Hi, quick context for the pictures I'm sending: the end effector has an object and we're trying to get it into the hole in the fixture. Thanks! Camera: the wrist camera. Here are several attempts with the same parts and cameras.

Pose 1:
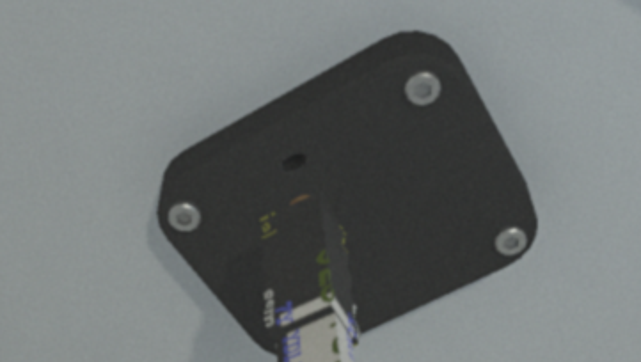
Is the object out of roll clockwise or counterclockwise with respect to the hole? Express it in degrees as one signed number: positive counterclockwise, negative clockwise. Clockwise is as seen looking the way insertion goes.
-3.9
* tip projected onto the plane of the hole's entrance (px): (300, 173)
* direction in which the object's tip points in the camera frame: [-0.07, -0.67, 0.74]
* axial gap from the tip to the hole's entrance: 8 mm

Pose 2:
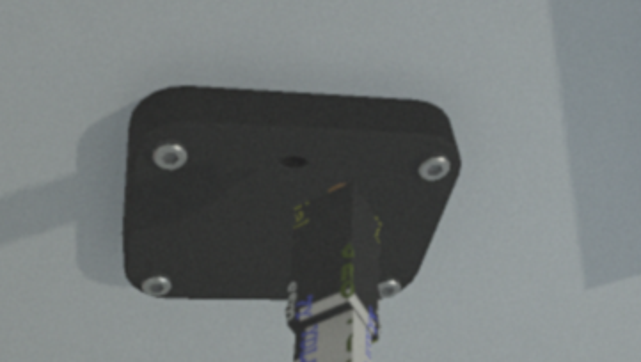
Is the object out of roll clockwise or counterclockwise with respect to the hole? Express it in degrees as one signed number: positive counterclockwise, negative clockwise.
40.4
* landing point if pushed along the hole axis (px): (327, 134)
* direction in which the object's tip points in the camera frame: [0.03, -0.70, 0.72]
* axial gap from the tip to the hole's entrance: 11 mm

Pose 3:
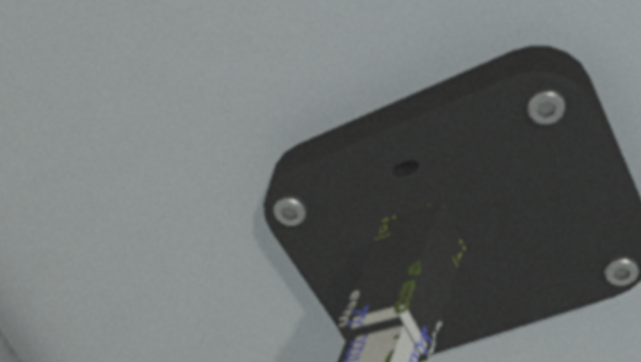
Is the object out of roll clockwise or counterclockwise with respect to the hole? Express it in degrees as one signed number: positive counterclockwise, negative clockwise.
-0.6
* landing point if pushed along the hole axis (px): (435, 188)
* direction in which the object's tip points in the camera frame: [0.26, -0.66, 0.71]
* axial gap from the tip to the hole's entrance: 6 mm

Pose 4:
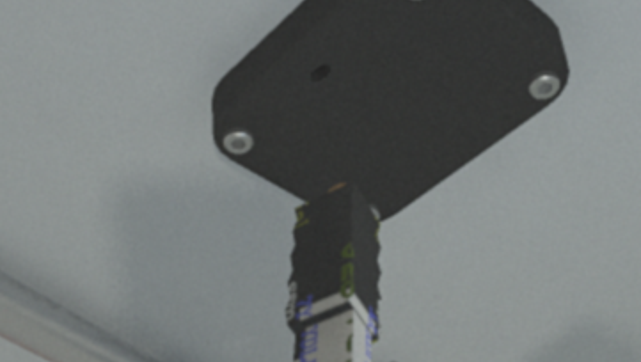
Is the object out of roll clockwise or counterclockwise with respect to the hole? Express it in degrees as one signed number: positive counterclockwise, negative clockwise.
-17.7
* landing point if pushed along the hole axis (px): (326, 62)
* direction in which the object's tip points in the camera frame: [0.03, -0.70, 0.72]
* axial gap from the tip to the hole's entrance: 26 mm

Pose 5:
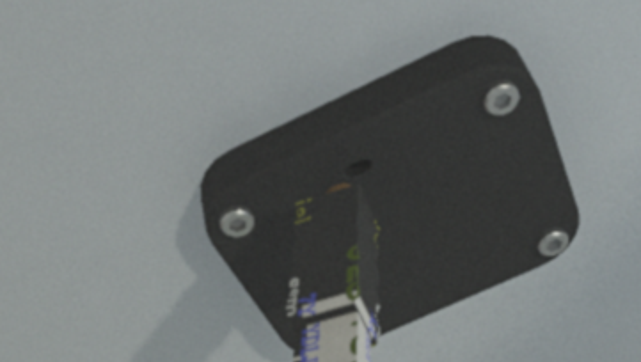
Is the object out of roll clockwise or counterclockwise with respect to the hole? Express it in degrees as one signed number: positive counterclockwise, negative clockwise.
-2.2
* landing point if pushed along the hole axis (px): (336, 183)
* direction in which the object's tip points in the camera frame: [0.03, -0.70, 0.72]
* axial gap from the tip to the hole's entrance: 2 mm

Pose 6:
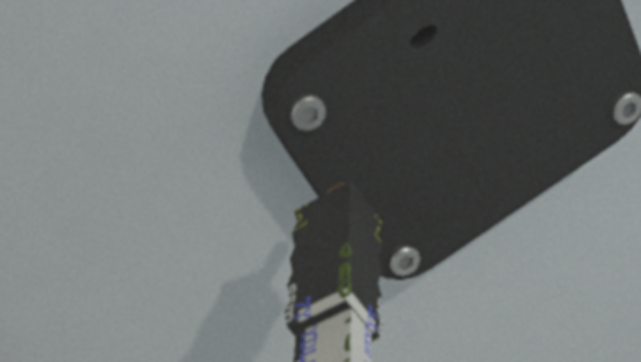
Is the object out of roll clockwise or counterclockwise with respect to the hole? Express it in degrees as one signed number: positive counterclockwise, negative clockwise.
3.5
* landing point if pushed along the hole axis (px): (330, 178)
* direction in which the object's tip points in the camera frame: [0.03, -0.70, 0.72]
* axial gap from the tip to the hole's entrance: 4 mm
